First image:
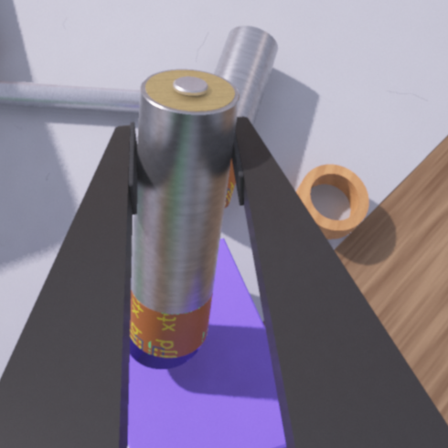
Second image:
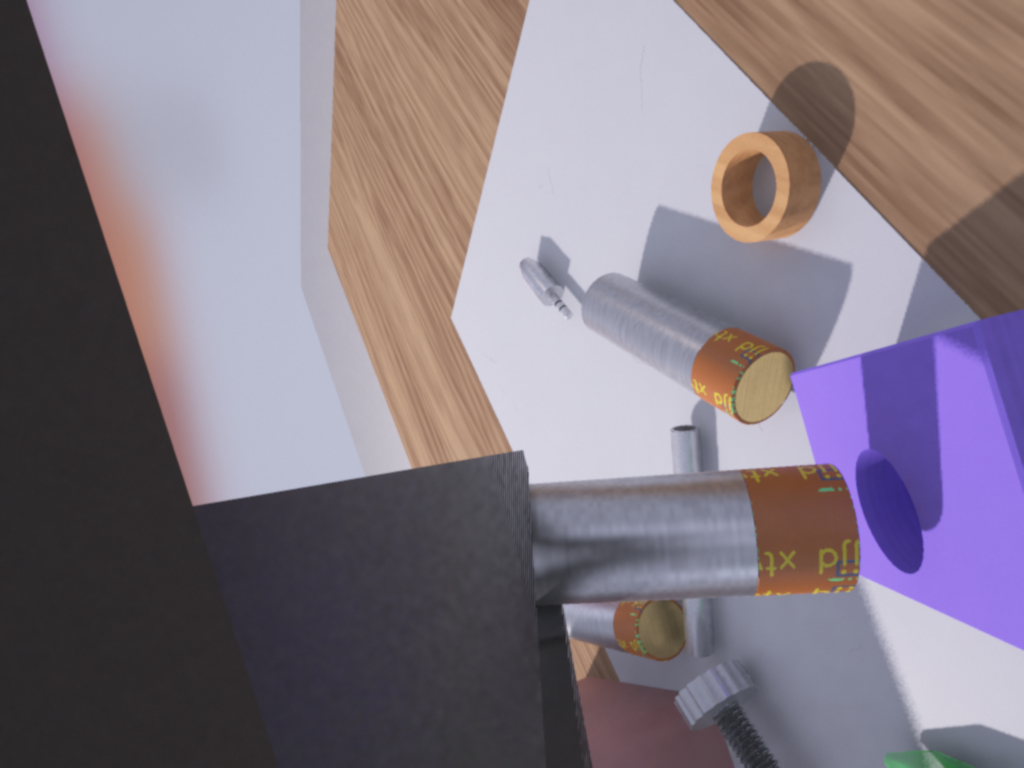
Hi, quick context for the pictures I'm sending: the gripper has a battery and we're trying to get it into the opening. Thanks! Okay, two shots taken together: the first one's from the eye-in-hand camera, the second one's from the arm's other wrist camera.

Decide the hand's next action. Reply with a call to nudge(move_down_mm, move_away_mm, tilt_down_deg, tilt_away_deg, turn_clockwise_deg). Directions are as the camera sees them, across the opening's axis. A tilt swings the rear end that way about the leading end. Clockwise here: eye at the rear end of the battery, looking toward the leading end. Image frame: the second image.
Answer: nudge(-0.7, 5.5, 10, -2, 0)
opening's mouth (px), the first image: (164, 334)
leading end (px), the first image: (168, 326)
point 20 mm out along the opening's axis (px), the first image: (158, 287)
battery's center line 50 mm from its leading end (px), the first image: (183, 168)
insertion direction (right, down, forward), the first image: [0.03, 0.81, 0.59]
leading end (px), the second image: (839, 526)
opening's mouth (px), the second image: (886, 510)
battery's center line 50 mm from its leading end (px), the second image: (541, 543)
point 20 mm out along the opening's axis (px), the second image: (773, 537)
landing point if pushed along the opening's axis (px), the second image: (901, 511)
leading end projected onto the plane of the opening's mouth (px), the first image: (171, 350)

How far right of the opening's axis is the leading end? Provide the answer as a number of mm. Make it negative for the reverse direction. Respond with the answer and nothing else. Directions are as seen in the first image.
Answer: +1

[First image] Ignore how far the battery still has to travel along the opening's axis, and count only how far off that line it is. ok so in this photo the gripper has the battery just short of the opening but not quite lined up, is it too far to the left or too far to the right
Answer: too far to the right
